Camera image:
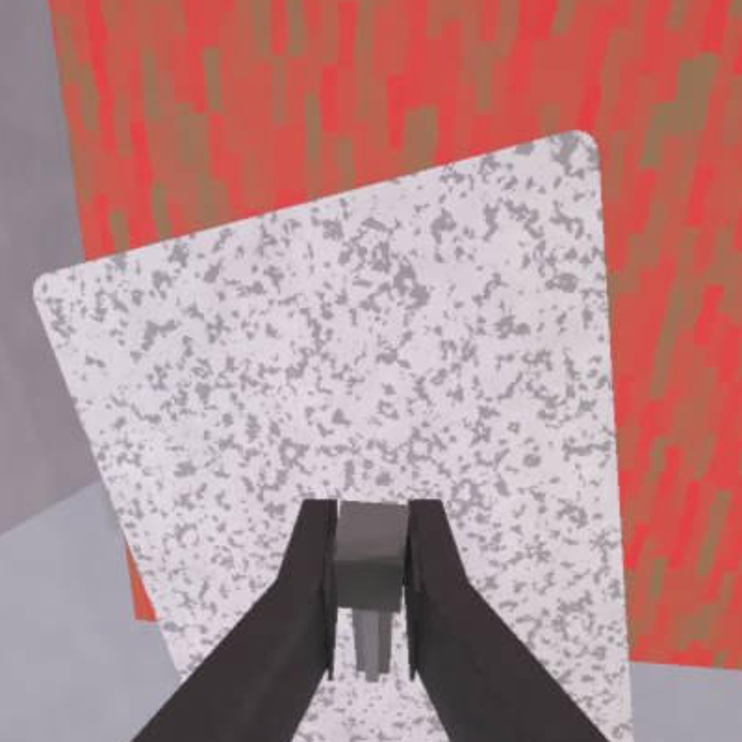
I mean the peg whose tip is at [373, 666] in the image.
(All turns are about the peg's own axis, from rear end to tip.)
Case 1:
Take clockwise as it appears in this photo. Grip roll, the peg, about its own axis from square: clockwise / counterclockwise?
clockwise
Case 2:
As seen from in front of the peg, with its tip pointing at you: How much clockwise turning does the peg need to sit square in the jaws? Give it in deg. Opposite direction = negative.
+6
